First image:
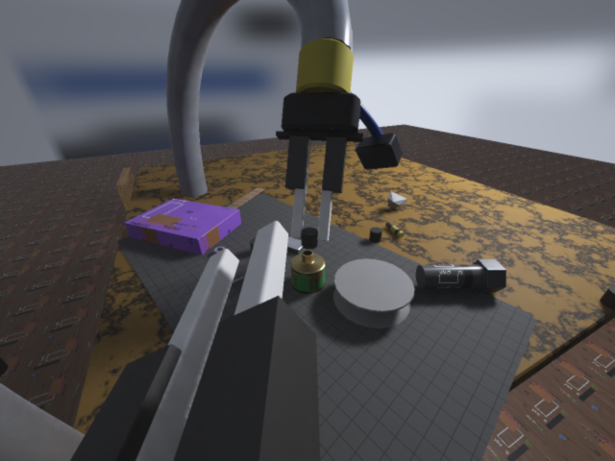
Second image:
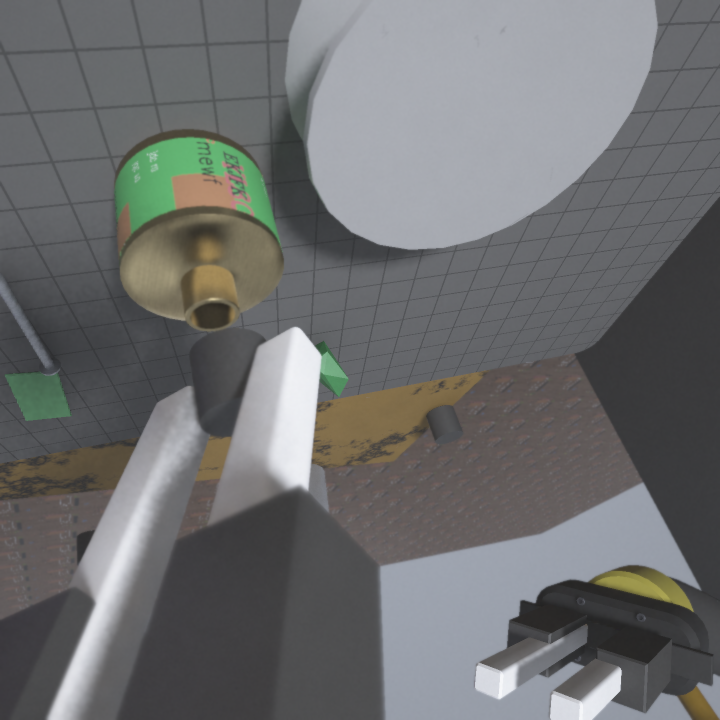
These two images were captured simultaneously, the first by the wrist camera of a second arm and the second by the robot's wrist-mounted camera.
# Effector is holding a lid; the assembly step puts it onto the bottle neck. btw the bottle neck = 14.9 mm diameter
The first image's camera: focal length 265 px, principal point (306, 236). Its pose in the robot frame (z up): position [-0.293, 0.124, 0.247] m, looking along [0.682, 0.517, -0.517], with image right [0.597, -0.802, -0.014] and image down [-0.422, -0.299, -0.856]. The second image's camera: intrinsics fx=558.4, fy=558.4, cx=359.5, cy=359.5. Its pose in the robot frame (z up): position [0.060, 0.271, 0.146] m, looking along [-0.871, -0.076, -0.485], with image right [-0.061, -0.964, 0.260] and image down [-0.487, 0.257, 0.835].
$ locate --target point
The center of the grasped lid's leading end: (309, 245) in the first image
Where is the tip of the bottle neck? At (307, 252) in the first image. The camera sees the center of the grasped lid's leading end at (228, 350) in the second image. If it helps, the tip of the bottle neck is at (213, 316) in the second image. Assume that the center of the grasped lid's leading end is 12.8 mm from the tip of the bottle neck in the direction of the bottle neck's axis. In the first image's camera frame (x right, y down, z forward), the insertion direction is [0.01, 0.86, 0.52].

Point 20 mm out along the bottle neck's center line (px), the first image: (307, 239)
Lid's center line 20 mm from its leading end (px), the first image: (309, 231)
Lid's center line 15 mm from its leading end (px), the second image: (238, 399)
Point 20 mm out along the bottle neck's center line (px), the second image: (223, 377)
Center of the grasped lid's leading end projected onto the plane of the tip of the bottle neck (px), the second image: (222, 312)
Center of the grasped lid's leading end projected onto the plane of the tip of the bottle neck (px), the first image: (309, 253)
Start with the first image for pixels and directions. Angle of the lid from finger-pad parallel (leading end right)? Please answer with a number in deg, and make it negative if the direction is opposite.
-1
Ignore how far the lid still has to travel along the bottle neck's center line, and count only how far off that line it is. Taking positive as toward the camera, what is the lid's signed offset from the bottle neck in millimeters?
+1 mm
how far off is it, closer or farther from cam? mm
closer, 1 mm
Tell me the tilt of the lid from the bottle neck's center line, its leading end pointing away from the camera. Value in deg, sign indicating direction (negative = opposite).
0
